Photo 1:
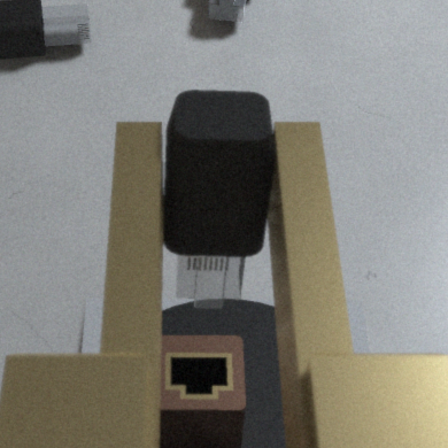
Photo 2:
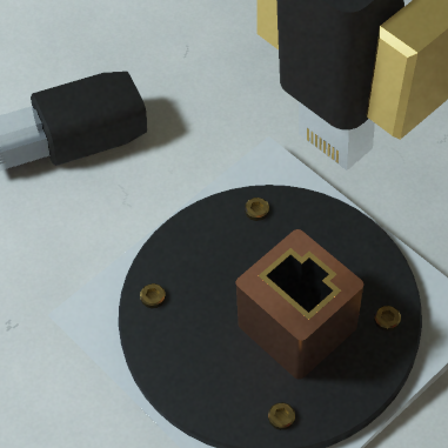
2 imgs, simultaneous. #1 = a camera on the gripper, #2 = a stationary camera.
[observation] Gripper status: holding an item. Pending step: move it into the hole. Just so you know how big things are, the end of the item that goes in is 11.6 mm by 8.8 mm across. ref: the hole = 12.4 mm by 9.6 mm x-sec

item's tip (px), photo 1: (207,285)
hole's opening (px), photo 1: (198,371)
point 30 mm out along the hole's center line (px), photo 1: (202,284)
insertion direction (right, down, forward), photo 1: [-0.01, 0.70, 0.71]
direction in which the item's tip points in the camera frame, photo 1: [-0.04, 0.71, 0.70]
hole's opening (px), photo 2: (299,283)
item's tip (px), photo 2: (335,142)
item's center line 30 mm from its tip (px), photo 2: (339,22)
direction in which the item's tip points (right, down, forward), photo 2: [0.09, 0.49, 0.86]
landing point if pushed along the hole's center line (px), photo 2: (325,257)
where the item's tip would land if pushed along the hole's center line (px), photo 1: (202,404)

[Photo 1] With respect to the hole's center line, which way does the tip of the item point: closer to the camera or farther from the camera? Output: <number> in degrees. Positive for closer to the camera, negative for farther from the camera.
1

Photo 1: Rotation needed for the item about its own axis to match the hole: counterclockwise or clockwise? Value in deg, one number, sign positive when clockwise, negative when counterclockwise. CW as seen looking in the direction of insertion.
0

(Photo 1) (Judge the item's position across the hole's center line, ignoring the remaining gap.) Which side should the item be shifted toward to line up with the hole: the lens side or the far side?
the far side

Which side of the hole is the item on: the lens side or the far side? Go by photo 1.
the lens side

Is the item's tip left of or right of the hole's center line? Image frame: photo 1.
right

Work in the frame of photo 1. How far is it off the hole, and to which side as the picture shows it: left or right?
1.0 mm to the right
